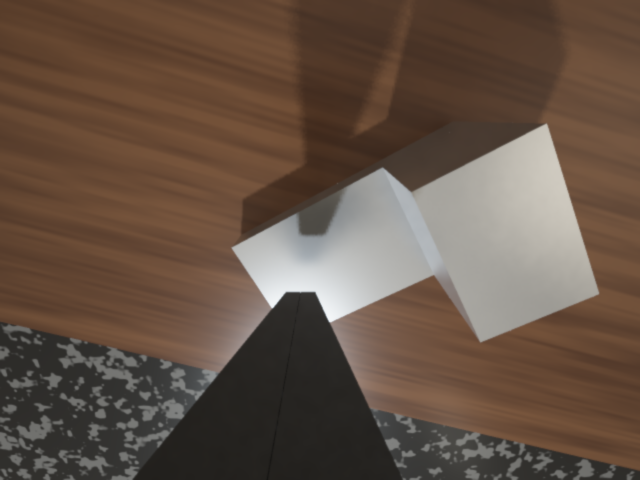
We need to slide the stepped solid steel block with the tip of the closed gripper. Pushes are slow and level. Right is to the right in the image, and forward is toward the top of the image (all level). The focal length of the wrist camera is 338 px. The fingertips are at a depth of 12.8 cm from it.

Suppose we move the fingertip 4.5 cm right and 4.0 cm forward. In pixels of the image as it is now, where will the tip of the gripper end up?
(434, 194)

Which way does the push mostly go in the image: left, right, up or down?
right

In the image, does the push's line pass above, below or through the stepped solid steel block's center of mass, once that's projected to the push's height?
Above it

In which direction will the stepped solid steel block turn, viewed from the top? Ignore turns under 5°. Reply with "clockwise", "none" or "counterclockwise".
clockwise

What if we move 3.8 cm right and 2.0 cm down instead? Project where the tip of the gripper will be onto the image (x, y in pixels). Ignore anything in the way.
(391, 277)
